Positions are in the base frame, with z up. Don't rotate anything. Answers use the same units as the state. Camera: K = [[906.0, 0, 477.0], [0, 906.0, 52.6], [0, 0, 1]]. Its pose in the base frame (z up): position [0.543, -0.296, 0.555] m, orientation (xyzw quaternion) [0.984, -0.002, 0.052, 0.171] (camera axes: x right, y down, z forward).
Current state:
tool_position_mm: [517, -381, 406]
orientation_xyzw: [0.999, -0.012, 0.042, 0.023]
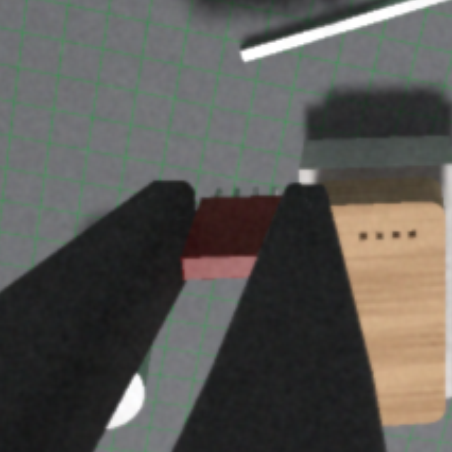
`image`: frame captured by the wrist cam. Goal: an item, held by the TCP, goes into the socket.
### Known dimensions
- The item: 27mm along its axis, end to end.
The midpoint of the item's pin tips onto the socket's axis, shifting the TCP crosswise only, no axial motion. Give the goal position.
[544, -399, 406]

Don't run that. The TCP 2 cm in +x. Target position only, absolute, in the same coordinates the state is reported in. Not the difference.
[537, -381, 406]

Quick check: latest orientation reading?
[0.999, -0.012, 0.042, 0.023]
